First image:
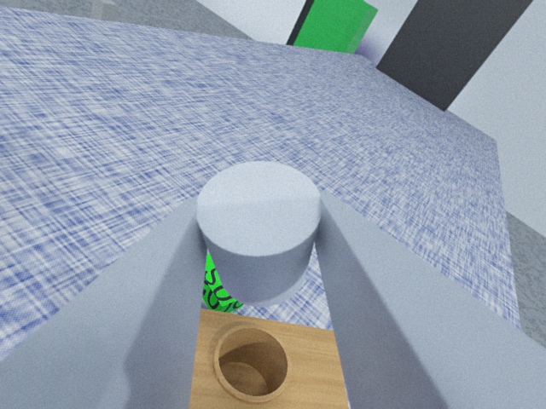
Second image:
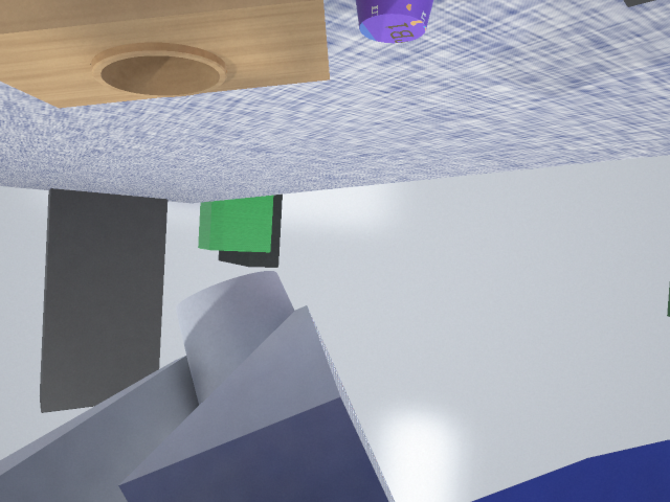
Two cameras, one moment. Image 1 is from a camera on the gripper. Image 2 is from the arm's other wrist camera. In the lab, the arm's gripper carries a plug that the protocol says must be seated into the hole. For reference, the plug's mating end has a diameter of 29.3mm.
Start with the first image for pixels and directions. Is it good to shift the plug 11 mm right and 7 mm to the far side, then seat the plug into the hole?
No. Tilt the plug's tail end 11.6 deg right and 17.2 deg to the far side, pivoting on its leading end. Then make that move, and push it straight in.
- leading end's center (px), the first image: (262, 265)
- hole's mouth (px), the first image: (253, 359)
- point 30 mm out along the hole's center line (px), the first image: (274, 316)
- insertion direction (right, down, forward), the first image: [-0.28, 0.77, 0.57]
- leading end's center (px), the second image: (228, 291)
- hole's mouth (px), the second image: (162, 77)
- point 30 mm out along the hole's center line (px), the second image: (174, 191)
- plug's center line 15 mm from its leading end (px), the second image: (247, 346)
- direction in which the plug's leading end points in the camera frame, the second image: [-0.37, -0.91, 0.19]
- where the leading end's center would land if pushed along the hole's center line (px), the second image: (205, 68)
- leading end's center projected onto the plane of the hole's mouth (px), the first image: (223, 363)
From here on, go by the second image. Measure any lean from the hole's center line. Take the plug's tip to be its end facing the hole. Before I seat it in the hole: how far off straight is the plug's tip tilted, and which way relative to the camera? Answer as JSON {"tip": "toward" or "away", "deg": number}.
{"tip": "away", "deg": 16.7}
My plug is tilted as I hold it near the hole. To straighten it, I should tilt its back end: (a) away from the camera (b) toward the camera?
a
